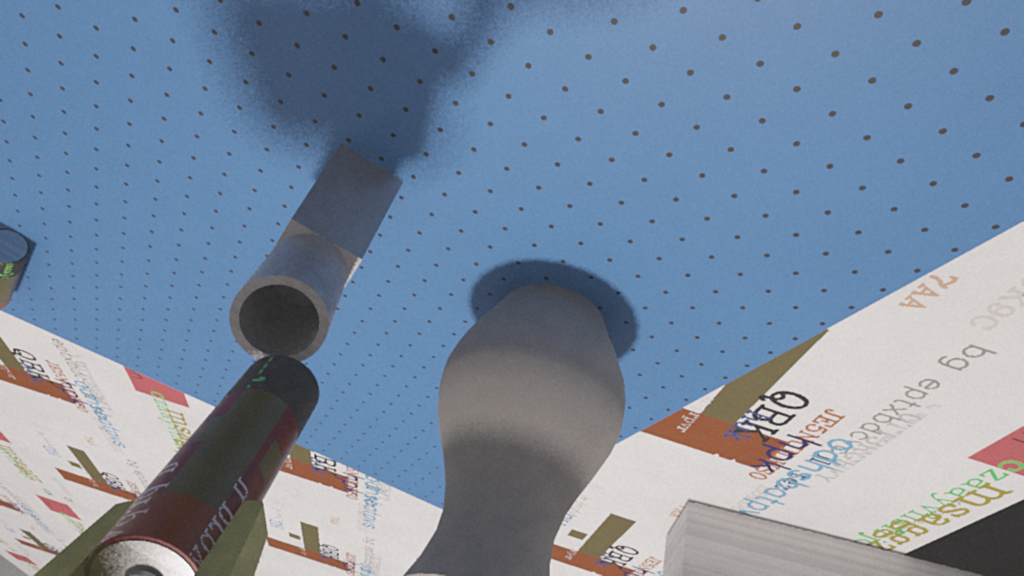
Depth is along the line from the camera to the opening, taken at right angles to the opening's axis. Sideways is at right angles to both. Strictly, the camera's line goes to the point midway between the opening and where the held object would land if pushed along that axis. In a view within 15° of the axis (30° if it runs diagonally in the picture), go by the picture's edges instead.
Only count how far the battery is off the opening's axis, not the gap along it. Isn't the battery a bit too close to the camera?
No
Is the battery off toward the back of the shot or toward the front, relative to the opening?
Toward the back
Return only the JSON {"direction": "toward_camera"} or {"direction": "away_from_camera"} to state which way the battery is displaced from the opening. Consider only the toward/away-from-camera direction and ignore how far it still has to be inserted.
{"direction": "away_from_camera"}
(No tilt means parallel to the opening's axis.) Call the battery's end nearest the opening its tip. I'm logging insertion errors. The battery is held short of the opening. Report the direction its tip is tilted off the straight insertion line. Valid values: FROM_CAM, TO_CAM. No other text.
TO_CAM
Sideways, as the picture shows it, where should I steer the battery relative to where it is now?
Further left
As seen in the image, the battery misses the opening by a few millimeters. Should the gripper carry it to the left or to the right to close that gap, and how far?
To the left, 6 mm
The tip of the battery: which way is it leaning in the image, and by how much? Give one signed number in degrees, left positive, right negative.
-6°
